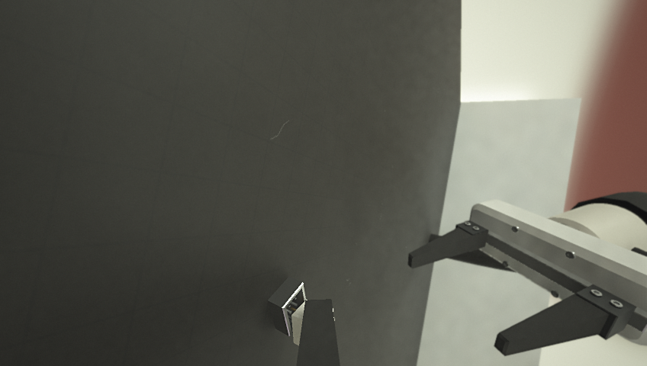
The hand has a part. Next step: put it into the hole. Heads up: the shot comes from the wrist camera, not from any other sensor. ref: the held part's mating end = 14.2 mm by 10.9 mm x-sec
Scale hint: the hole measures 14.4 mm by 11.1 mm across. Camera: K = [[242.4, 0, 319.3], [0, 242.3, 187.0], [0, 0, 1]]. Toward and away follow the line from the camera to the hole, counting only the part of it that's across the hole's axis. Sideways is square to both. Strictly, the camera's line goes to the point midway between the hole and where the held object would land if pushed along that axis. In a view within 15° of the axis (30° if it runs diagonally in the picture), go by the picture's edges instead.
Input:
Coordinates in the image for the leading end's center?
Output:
(299, 320)
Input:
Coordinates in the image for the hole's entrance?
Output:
(296, 309)
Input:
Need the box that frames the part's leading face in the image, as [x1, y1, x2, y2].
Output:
[290, 299, 307, 342]
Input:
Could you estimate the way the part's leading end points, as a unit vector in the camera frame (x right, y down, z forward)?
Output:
[-0.85, -0.09, 0.52]
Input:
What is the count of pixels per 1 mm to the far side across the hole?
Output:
1.1
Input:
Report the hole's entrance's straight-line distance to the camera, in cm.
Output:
11.8 cm
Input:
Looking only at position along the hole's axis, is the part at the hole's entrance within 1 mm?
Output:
yes
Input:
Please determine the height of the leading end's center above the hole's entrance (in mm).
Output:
0.5
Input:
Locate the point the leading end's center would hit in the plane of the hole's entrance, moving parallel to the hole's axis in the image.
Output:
(298, 319)
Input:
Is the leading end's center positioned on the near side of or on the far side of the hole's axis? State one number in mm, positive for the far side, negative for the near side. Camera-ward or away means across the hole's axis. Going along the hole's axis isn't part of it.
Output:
5.8
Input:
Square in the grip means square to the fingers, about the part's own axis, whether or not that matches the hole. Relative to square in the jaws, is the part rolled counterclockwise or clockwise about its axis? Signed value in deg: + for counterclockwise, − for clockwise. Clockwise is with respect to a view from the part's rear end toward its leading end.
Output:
-7
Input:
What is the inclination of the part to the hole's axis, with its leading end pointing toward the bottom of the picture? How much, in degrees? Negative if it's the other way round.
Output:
2
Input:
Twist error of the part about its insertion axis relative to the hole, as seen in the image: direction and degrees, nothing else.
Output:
clockwise 12°
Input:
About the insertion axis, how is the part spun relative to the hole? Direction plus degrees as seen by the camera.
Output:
CW 12°
